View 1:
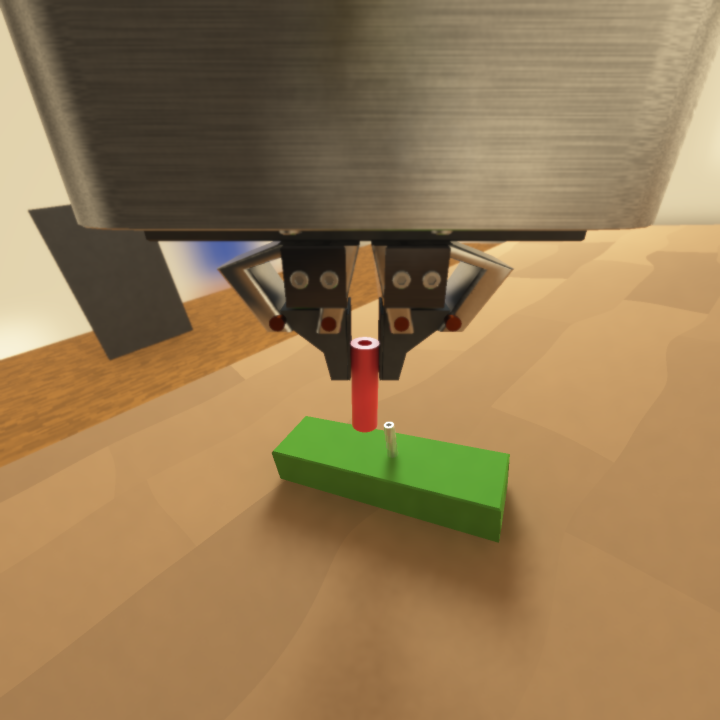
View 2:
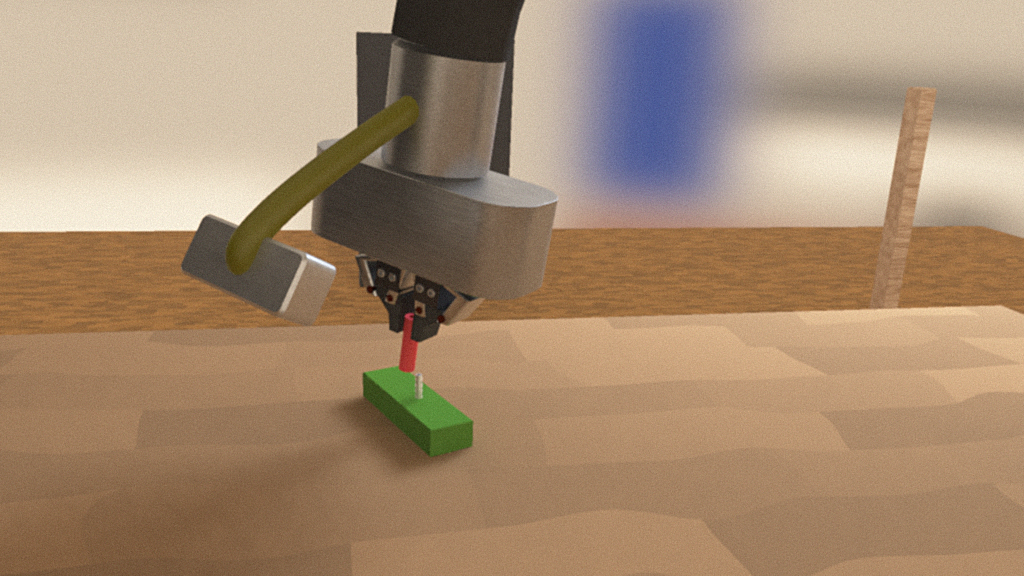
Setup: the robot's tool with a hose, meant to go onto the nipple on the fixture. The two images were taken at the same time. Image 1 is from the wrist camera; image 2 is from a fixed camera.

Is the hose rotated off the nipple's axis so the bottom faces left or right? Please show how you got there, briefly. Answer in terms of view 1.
Bottom at (364, 424)
30 mm back along its center line: (364, 352)
If it were straight, that would be at (352, 353)
The difference has a component of 12.6 px right
At about 3.01 px/mm, that's 12.6 / 3.01 = 4.2 mm
Its back end leans asin(4.2 / 30) = 8° that way, so its bottom points left
Answer: Left

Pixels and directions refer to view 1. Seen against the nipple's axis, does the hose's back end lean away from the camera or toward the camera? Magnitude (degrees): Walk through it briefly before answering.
Bottom at (364, 424)
30 mm back along its center line: (364, 352)
If it were straight, that would be at (352, 353)
The difference has a component of 0.3 px toward the camera
At about 1.3 px/mm, that's 0.3 / 1.3 = 0.2 mm
Its back end leans asin(0.2 / 30) = 0° that way
Answer: 0°

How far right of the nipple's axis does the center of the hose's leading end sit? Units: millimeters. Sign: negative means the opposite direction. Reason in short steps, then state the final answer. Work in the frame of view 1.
Bottom at (364, 424), nipple at (388, 424)
Gap along the axis ≈ 1.4 mm
Pushed straight on, it lands at (365, 427)
Its miss has a component of 23.8 px left
Scale that way ≈ 2.67 px/mm
Offset = 23.8 / 2.67 = 8.9 mm
Answer: -8.9
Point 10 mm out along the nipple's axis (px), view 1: (385, 402)
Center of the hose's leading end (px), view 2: (406, 368)
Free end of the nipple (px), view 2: (418, 374)
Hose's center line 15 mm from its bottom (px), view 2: (409, 345)
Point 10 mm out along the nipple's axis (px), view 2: (419, 358)
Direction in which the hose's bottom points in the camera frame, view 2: [-0.16, 0.92, 0.35]
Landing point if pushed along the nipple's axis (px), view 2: (406, 371)

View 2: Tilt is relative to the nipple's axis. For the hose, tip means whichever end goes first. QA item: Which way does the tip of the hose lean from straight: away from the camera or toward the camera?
The tip leans 5° away from the camera.

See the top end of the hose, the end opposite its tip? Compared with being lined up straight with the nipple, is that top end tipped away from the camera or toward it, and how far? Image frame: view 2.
Toward the camera, 5 degrees.
